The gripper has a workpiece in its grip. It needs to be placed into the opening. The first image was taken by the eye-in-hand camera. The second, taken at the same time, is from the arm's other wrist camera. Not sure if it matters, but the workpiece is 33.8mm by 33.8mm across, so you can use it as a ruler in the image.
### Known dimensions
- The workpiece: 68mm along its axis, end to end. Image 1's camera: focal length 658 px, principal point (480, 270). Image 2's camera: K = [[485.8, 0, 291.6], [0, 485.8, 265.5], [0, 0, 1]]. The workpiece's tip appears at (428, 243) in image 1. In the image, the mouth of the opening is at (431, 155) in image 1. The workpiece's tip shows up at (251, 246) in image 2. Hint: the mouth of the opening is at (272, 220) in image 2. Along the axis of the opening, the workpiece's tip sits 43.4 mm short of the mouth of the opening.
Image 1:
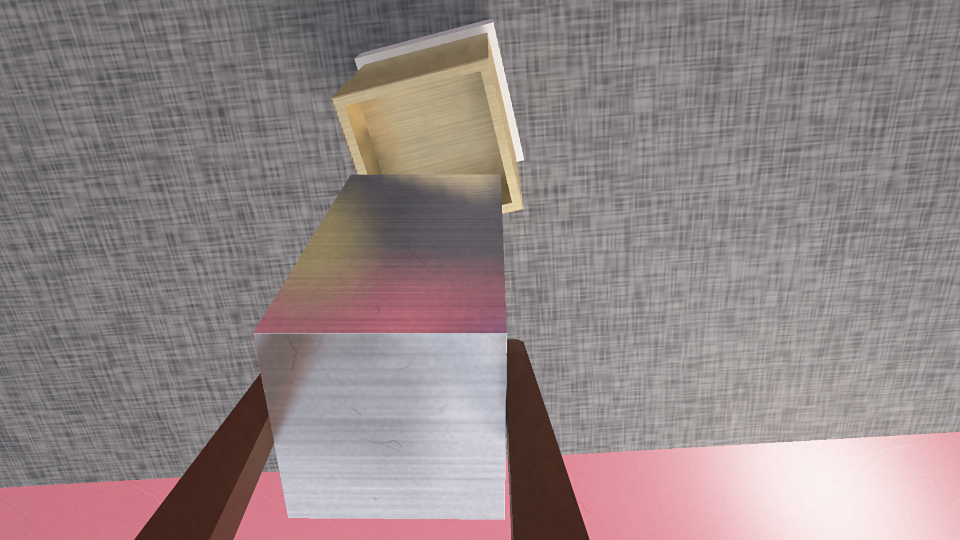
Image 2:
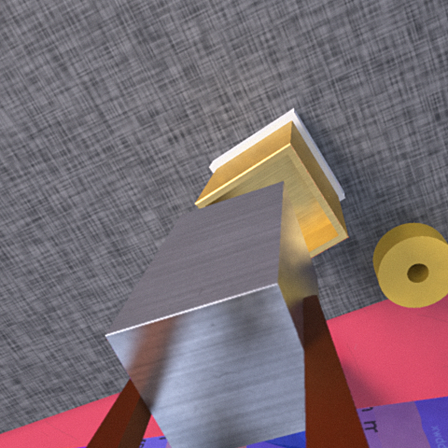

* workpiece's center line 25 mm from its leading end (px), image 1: (418, 293)
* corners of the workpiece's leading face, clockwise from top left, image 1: (350, 174), (500, 174), (499, 305), (363, 305)
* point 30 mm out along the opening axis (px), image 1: (422, 190)
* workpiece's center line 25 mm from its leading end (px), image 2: (244, 281)
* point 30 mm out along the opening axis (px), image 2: (268, 250)
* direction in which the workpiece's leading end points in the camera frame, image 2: [0.00, -0.43, 0.90]
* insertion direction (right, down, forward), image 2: [0.01, -0.43, 0.90]
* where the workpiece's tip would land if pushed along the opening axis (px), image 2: (260, 204)
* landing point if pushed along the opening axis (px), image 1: (439, 183)
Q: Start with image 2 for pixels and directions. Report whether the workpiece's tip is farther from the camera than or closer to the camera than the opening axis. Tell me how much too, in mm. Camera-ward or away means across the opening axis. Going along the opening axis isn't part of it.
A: 6 mm closer
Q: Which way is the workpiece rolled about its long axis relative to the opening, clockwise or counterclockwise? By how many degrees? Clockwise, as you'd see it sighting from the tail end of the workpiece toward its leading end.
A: 13° clockwise
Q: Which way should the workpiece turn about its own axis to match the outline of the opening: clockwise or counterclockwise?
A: counterclockwise
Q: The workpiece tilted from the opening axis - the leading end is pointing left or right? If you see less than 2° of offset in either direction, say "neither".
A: neither
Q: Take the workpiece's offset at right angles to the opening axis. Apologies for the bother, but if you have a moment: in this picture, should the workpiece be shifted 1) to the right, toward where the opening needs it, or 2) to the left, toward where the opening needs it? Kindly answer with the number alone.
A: 1
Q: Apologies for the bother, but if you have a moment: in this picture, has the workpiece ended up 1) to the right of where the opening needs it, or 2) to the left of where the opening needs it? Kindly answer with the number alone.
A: 2
